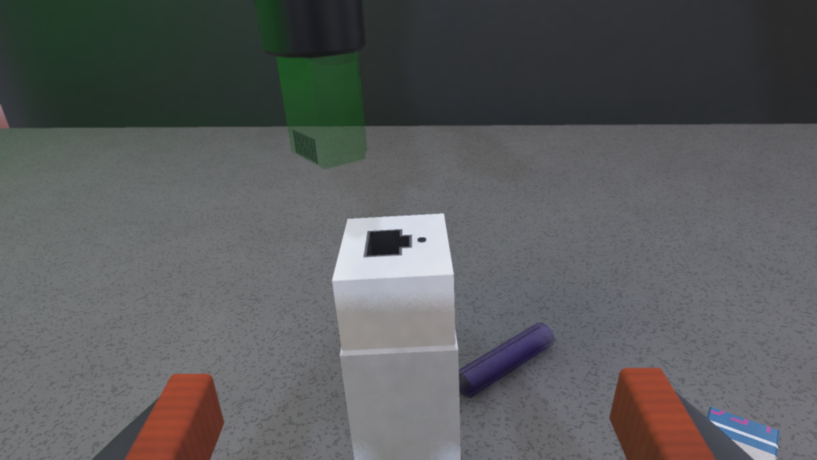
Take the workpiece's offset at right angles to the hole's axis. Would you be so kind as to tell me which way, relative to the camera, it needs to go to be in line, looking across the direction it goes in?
Away from the camera

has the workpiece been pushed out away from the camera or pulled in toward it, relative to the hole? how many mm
pulled in toward the camera, 28.3 mm

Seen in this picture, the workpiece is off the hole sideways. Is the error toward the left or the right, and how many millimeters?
Toward the left, 8.4 mm

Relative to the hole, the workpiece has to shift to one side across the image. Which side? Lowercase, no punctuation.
right
